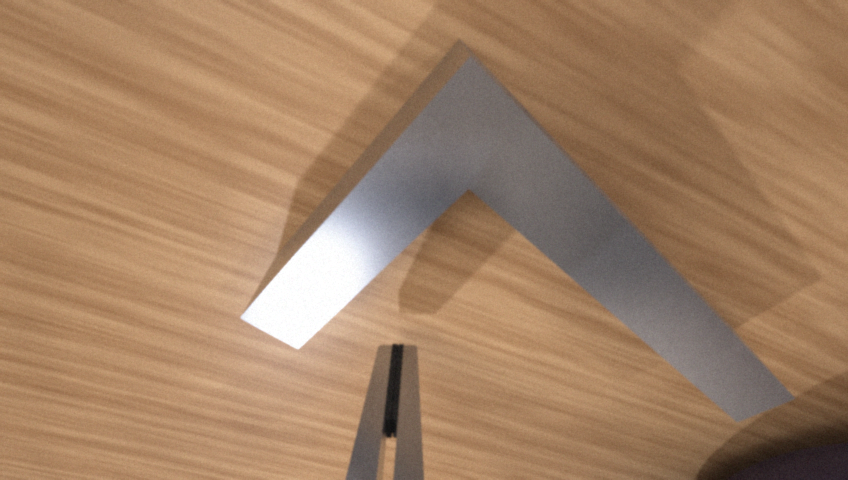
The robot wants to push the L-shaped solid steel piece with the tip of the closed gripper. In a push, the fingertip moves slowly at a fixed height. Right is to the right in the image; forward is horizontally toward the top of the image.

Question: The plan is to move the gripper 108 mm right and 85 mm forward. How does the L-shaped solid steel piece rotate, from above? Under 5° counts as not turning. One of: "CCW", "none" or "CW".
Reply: CCW

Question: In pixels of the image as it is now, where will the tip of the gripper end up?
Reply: (808, 136)

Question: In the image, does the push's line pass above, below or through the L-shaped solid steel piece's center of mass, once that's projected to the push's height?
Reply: Below it
